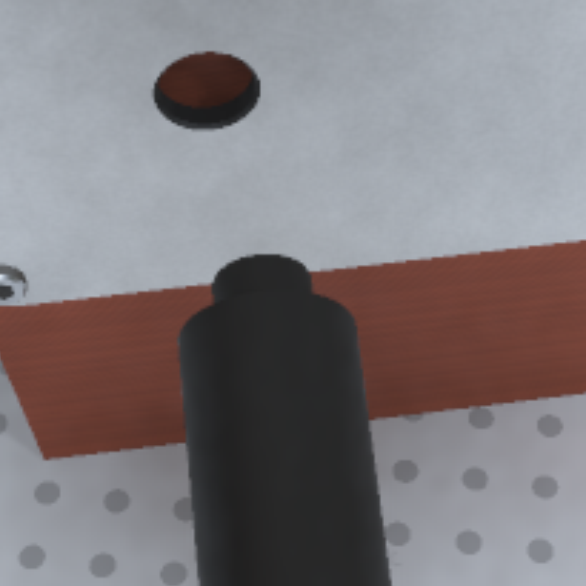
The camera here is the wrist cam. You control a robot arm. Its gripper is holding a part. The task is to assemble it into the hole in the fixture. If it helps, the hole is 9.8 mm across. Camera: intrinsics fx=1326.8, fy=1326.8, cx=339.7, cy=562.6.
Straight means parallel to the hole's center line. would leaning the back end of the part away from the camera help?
no

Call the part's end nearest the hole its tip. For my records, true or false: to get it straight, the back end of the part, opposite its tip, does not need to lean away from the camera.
True

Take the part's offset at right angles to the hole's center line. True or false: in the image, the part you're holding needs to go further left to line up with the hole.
True
